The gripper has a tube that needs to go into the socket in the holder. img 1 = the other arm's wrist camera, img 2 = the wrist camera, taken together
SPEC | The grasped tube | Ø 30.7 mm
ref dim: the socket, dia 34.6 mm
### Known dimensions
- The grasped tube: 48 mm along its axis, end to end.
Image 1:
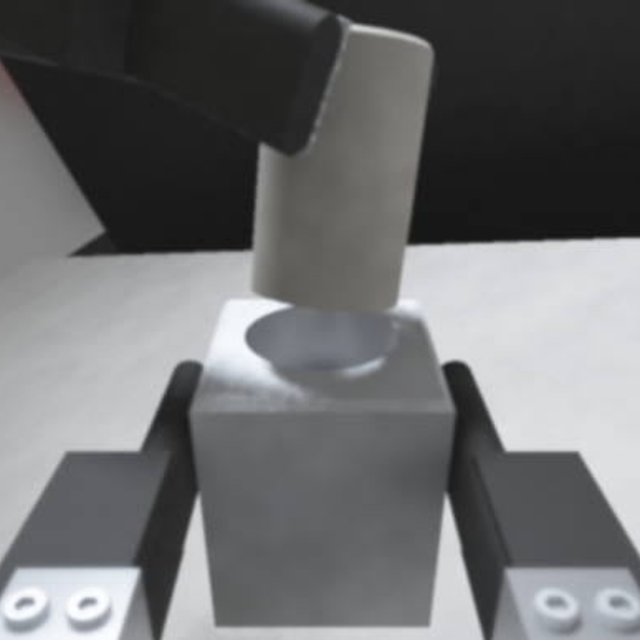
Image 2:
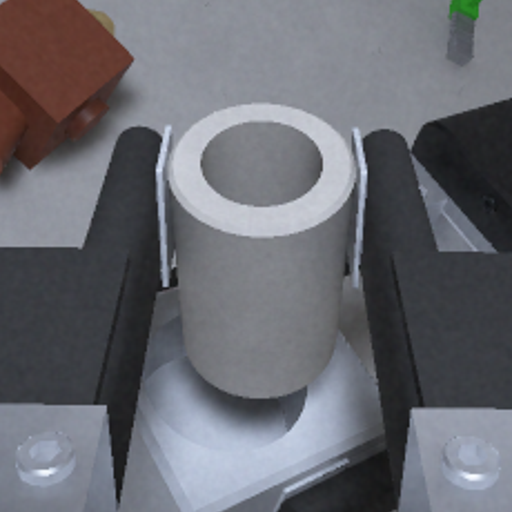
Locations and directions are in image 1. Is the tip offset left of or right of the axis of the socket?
right
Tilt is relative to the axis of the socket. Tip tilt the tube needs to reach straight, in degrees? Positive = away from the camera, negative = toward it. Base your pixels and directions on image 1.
+11°
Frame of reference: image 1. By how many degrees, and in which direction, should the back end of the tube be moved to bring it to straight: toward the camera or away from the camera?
11°, toward the camera
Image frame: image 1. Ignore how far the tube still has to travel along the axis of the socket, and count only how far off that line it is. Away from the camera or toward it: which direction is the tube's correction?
Away from the camera.
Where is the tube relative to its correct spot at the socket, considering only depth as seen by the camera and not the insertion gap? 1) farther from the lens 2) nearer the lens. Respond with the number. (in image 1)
2
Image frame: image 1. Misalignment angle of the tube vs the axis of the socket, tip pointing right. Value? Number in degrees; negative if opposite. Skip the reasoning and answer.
-6
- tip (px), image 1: (324, 294)
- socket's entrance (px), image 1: (320, 333)
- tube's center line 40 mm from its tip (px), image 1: (346, 84)
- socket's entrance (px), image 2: (226, 375)
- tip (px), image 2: (259, 331)
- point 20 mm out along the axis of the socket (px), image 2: (246, 318)
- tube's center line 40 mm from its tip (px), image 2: (261, 194)
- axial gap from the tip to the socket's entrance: 11.7 mm
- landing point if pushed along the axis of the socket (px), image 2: (247, 363)
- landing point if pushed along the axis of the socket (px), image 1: (324, 345)
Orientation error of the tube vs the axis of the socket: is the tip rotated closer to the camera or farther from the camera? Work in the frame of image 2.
farther
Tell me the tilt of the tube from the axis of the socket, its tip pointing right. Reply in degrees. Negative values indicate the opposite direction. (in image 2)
12
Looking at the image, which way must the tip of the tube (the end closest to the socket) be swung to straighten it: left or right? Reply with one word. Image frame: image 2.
left
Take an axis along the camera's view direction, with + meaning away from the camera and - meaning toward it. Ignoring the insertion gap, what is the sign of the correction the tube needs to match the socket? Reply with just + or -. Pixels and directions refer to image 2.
-
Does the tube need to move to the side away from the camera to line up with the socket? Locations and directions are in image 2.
No
